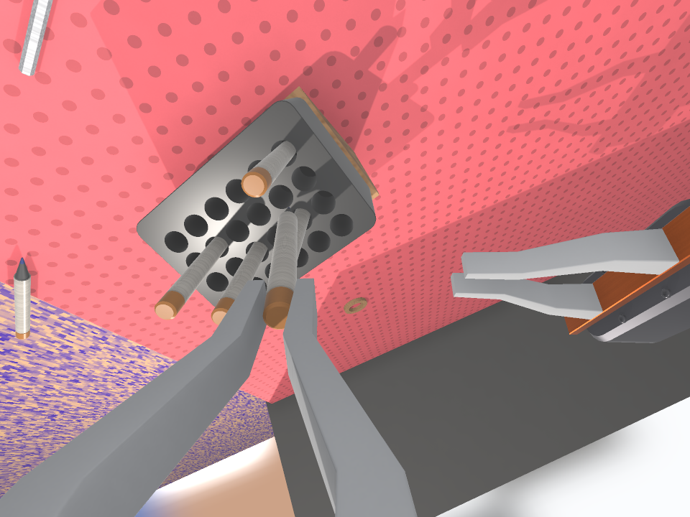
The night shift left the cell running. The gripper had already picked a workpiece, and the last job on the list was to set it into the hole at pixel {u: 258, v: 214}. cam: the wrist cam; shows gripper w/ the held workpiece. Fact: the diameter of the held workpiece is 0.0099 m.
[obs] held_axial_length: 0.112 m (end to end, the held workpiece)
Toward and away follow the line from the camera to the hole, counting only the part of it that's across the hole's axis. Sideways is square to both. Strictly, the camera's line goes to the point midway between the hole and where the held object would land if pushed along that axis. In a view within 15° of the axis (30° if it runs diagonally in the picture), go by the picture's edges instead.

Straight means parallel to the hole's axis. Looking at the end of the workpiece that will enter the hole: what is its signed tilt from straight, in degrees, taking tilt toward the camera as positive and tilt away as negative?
-4°
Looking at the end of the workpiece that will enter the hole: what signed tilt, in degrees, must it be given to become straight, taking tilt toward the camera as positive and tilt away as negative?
4°
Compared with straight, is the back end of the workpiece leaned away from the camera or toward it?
Toward the camera
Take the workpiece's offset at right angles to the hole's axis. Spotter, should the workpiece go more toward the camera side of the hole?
No
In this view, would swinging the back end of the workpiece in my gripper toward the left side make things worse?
No
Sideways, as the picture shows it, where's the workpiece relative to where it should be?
Too far right
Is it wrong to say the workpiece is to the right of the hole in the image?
No
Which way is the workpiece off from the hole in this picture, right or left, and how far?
Right, 12.8 mm
